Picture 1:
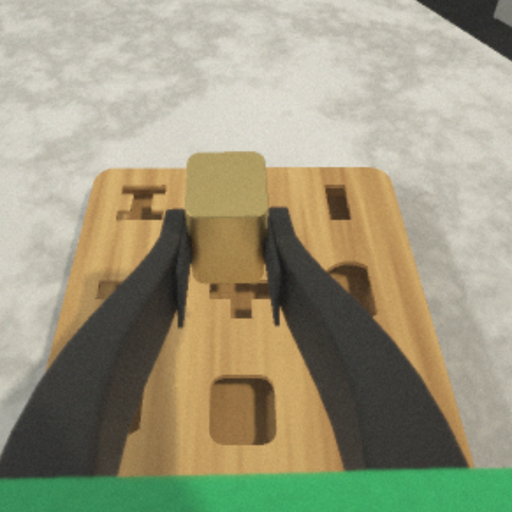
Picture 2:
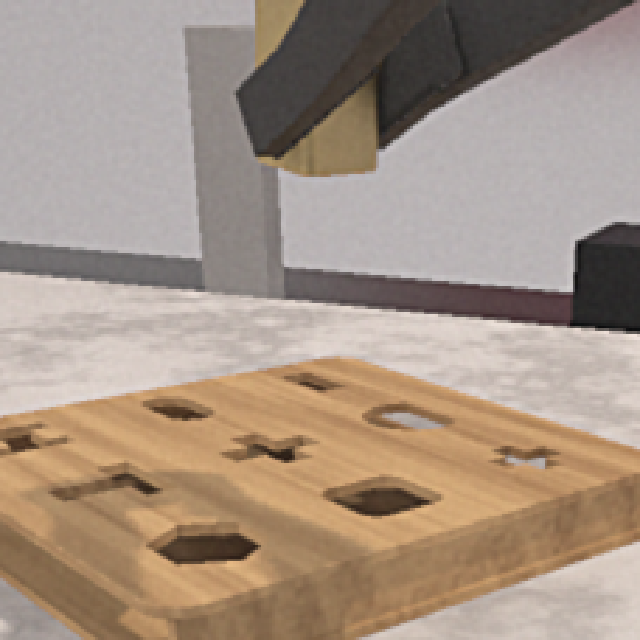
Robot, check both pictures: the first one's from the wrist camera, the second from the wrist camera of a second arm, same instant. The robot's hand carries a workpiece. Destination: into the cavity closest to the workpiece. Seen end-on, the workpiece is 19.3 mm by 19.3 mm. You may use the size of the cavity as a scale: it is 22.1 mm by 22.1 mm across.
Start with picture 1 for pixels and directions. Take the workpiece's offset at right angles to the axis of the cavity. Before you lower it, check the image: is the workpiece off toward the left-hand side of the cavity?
Yes
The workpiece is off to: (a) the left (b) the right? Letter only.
a
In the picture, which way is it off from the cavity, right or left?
left
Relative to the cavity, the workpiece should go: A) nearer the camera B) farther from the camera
A
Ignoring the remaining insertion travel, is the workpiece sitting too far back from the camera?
Yes.
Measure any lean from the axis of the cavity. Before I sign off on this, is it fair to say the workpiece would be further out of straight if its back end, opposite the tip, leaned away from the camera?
No
